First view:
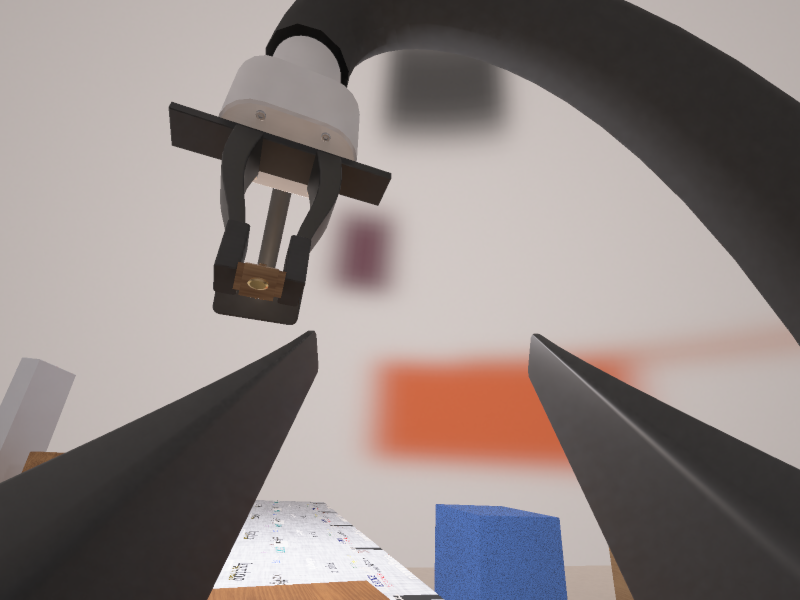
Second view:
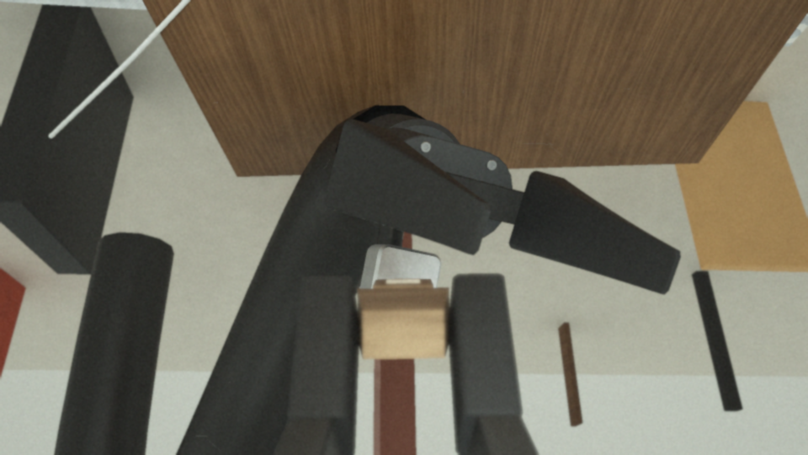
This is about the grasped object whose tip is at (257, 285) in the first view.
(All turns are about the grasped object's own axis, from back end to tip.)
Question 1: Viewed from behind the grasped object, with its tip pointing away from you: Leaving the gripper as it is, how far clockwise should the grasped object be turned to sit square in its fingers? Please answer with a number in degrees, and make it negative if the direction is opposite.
0
